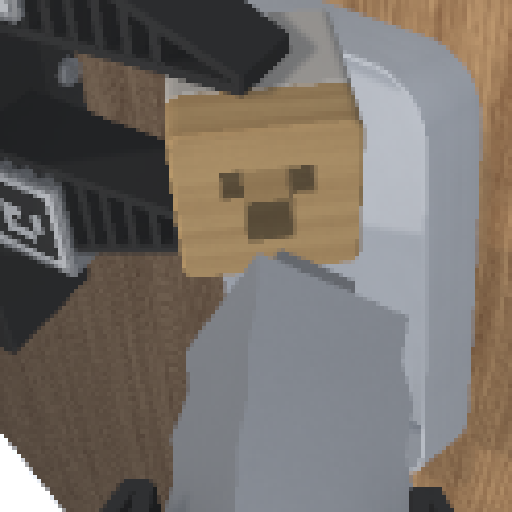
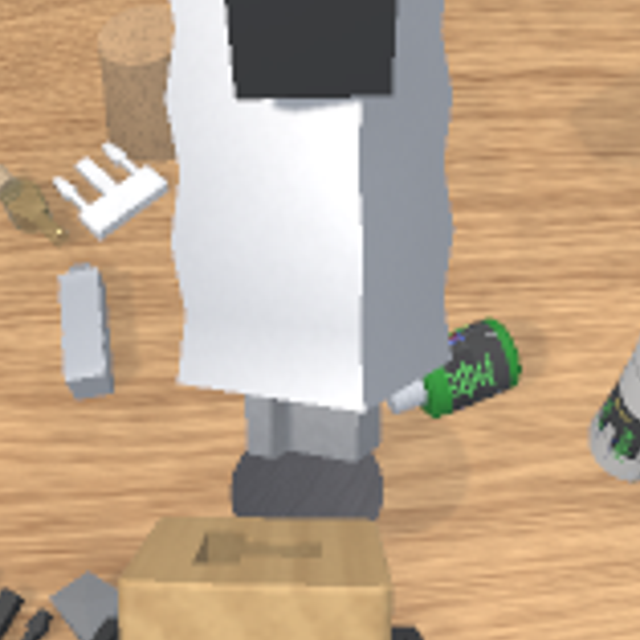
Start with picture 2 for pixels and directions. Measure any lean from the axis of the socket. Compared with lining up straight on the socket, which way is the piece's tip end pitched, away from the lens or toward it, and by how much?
Away from the lens, 9.5°
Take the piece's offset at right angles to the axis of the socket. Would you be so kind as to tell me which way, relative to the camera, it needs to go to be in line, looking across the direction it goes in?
Toward the camera
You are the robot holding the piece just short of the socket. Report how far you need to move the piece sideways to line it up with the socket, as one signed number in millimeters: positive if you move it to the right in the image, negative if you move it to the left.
-5.0 mm
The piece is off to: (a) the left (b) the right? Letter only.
b
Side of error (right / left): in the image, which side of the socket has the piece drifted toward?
Right
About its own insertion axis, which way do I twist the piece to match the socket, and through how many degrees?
Counterclockwise, through 29.8 degrees.
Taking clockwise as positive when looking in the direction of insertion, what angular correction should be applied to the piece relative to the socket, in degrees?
-29.8°
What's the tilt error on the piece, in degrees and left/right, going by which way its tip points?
1.5° right
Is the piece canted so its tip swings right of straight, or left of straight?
Right
